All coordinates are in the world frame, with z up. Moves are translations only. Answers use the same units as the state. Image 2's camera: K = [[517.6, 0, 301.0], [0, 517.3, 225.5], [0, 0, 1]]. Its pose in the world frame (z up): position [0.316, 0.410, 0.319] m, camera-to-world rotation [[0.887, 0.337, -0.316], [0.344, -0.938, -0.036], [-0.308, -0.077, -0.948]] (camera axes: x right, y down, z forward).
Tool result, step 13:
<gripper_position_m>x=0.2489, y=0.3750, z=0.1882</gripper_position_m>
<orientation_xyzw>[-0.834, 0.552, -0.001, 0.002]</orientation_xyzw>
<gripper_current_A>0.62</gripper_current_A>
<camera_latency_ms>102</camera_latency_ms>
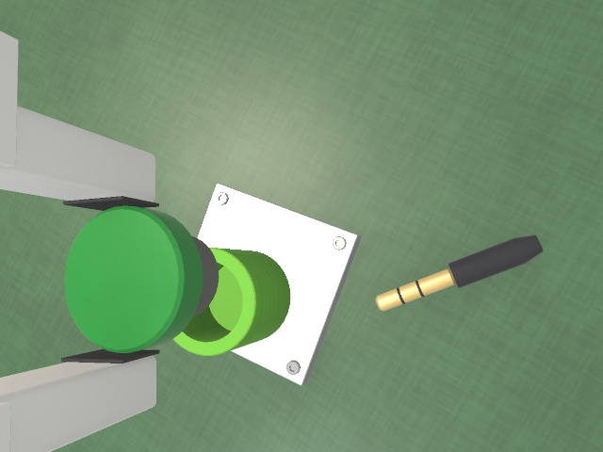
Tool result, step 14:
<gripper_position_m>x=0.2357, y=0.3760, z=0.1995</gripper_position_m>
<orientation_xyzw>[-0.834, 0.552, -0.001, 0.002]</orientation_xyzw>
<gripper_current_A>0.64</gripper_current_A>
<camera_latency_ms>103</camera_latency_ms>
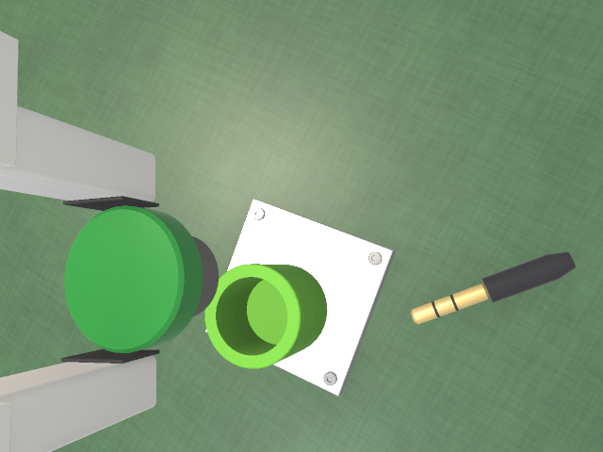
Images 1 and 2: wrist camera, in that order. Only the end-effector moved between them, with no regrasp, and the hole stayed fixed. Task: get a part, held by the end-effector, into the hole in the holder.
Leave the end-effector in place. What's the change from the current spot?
x=0.0000, y=0.0000, z=0.0000
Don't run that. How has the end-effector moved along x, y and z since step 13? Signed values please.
x=-0.0132, y=0.0010, z=0.0113
